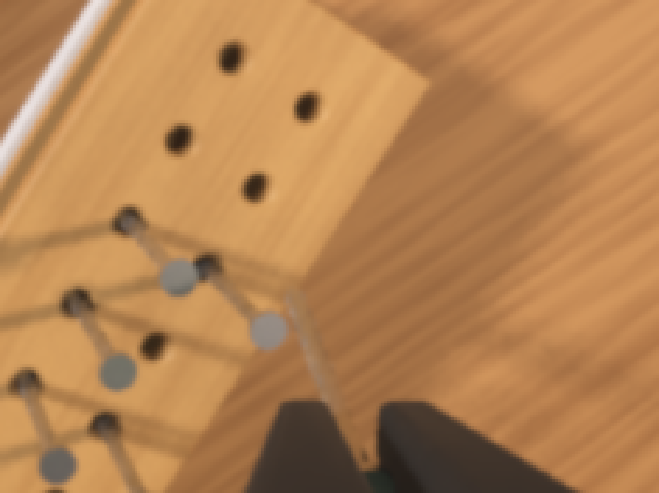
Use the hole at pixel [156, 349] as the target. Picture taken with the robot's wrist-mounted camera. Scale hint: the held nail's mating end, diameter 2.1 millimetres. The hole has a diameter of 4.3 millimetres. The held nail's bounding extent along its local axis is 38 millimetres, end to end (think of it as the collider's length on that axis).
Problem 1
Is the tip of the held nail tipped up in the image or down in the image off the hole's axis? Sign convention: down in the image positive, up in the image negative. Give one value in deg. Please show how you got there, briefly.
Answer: Tip at (290, 285)
30 mm back along its center line: (346, 435)
If it were straight, that would be at (411, 387)
The difference has a component of 47.5 px down in the image
At about 10.64 px/mm, that's 47.5 / 10.64 = 4.5 mm
Its back end leans asin(4.5 / 30) = 9° that way, so its tip points up in the image
Answer: -9
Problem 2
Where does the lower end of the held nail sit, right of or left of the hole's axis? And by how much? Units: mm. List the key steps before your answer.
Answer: Tip at (290, 285), hole at (156, 349)
Gap along the axis ≈ 32.0 mm
Pushed straight in, it lands at (208, 215)
Its miss has a component of 50.0 px right
Scale that way ≈ 7.02 px/mm
Offset = 50.0 / 7.02 = 7.1 mm
Answer: 7.1 mm right
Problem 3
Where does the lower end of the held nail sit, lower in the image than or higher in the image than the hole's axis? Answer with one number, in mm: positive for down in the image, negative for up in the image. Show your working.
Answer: Tip at (290, 285), hole at (156, 349)
Gap along the axis ≈ 32.0 mm
Pushed straight in, it lands at (208, 215)
Its miss has a component of 130.2 px up in the image
Scale that way ≈ 6.95 px/mm
Offset = 130.2 / 6.95 = 18.7 mm
Answer: -18.7
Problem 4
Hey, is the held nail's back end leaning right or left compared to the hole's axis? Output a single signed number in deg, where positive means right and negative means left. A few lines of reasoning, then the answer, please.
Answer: Tip at (290, 285)
30 mm back along its center line: (346, 435)
If it were straight, that would be at (411, 387)
The difference has a component of 57.9 px left
At about 10.64 px/mm, that's 57.9 / 10.64 = 5.4 mm
Its back end leans asin(5.4 / 30) = 10° that way, so its tip points right
Answer: -10
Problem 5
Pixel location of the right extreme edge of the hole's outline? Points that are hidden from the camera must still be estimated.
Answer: (171, 348)
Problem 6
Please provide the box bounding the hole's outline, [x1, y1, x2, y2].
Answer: [141, 334, 171, 363]
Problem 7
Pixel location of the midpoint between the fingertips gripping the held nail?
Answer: (351, 428)
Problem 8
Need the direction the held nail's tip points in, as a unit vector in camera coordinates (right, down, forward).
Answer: [0.00, -0.33, 0.94]
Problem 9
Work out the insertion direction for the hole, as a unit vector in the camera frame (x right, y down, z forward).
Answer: [-0.18, -0.18, 0.97]
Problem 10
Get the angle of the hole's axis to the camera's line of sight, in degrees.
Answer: 25
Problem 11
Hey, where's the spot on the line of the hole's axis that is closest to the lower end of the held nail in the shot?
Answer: (225, 447)
